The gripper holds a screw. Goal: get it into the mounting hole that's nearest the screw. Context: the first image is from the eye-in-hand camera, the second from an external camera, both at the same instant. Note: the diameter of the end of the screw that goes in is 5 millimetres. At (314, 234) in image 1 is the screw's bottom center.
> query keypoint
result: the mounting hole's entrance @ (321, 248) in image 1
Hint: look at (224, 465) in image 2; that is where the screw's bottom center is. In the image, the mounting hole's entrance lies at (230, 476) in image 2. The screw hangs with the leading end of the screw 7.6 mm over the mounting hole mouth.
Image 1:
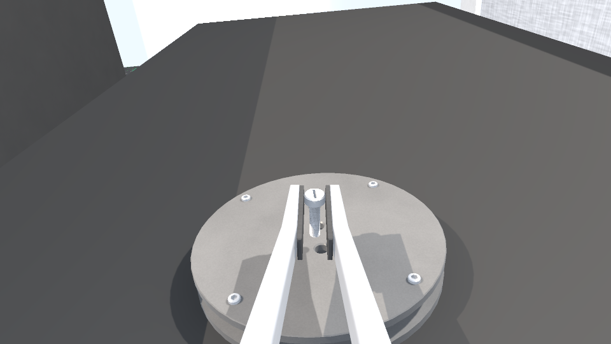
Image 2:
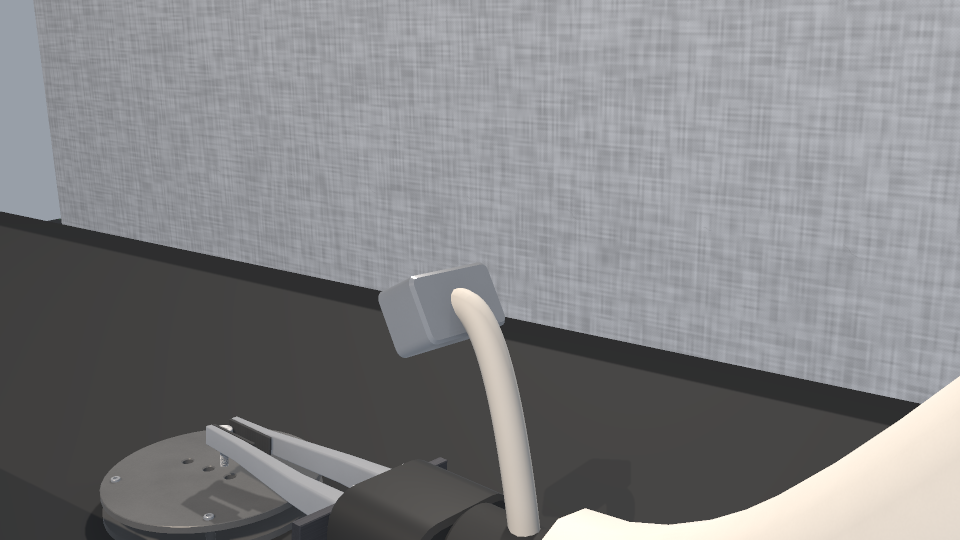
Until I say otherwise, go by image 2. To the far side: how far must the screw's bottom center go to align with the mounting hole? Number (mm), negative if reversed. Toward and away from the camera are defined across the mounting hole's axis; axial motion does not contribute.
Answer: 0.6
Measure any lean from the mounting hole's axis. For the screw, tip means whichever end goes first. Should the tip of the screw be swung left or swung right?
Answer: It should be swung right.
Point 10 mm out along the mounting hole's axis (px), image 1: (320, 231)
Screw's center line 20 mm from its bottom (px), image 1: (314, 199)
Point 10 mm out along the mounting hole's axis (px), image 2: (228, 460)
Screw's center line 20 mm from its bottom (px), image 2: (224, 432)
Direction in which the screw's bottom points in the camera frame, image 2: [-0.07, 0.97, 0.24]
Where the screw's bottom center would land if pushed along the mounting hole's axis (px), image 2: (225, 477)
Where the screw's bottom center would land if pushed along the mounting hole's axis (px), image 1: (316, 246)
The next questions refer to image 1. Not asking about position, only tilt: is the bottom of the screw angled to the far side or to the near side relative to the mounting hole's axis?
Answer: Far side
